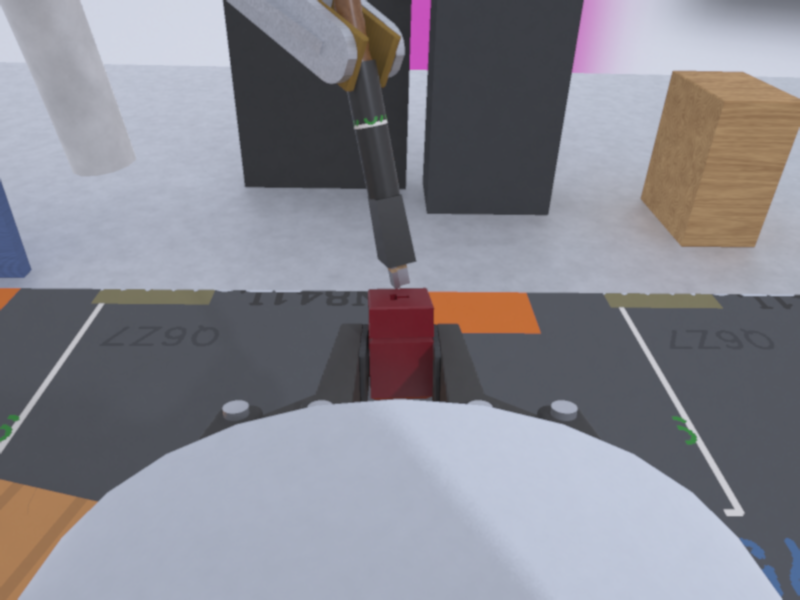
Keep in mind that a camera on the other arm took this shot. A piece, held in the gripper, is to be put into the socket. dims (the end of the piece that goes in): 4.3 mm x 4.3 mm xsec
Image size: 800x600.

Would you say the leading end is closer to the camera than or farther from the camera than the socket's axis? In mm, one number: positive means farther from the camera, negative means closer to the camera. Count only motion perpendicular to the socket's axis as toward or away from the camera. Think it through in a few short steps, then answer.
Leading end at (401, 284), socket at (399, 297)
Gap along the axis ≈ 0.5 mm
Pushed straight in, it lands at (401, 286)
Its miss has a component of 10.1 px farther from the camera
Scale that way ≈ 1.24 px/mm
Offset = 10.1 / 1.24 = 8.1 mm
So: 8.1
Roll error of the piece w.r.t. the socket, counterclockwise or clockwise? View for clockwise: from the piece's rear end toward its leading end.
Counterclockwise
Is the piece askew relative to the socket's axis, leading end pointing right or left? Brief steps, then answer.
Leading end at (401, 284)
50 mm back along its center line: (361, 76)
If it were straight, that would be at (400, 72)
The difference has a component of 39.4 px left
At about 4.44 px/mm, that's 39.4 / 4.44 = 8.9 mm
Its rear end leans asin(8.9 / 50) = 10° that way, so its leading end points right
So: Right
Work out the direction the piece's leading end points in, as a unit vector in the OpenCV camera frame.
[0.18, 0.93, 0.31]
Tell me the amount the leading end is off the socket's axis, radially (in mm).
8.1
